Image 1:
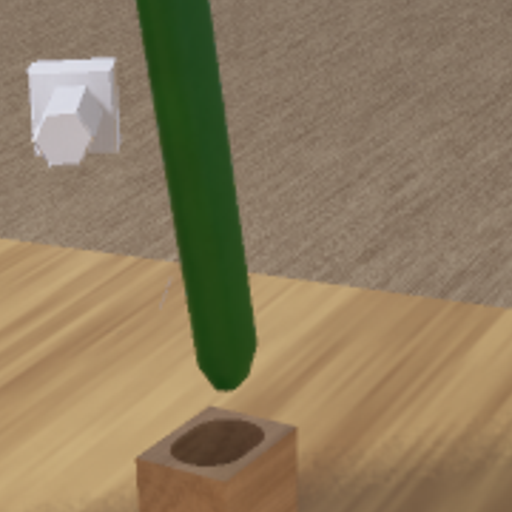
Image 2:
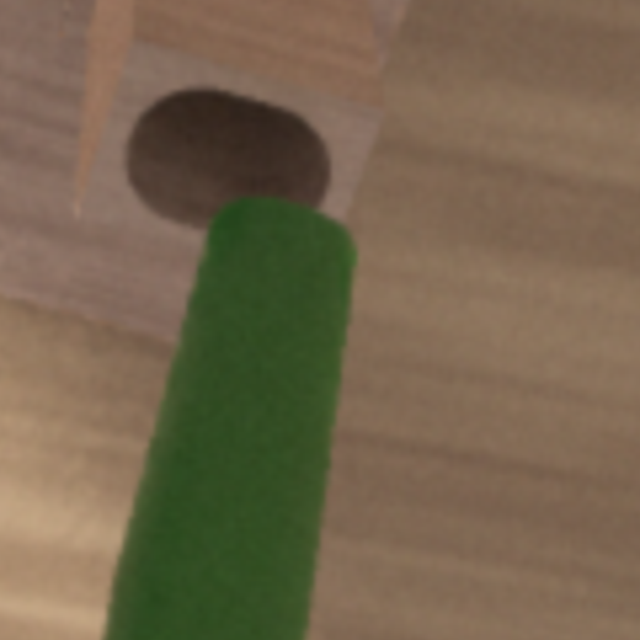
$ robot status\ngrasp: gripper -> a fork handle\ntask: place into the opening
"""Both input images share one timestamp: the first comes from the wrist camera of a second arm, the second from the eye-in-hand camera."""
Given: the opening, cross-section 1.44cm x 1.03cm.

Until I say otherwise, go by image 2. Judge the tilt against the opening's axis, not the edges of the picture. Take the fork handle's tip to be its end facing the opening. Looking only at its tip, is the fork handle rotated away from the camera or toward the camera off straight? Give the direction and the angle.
Away from the camera, 6°
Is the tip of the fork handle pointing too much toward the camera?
No
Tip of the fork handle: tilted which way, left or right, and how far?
6° to the right
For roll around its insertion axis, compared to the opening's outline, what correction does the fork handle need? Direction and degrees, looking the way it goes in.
Clockwise 4°
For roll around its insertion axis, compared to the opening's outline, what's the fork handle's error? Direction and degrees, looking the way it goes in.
Counterclockwise 4°
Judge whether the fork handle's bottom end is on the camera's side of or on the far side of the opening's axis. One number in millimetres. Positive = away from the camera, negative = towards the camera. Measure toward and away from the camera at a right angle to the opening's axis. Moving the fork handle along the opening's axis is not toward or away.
1.4
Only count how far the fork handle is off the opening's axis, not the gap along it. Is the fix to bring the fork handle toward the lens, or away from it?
Toward the lens, 1.4 mm.
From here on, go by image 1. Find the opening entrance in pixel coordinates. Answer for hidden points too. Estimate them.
(217, 442)
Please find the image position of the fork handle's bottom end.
(231, 380)
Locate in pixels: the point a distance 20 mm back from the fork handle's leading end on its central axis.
(209, 237)
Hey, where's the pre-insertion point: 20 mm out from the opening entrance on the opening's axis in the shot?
(213, 297)
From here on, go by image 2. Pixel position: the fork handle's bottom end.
(285, 227)
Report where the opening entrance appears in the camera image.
(227, 166)
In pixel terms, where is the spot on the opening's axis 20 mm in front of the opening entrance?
(232, 302)
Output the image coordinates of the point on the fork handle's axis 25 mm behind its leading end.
(255, 377)
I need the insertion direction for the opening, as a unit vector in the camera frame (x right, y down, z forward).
[0.04, -0.60, 0.80]
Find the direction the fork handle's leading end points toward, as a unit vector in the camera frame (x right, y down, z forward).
[0.15, -0.52, 0.84]
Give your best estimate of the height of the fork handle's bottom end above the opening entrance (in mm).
7.3
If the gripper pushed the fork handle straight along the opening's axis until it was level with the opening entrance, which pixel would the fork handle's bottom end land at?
(282, 180)
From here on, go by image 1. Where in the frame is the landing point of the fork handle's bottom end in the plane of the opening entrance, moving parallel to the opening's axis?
(232, 430)
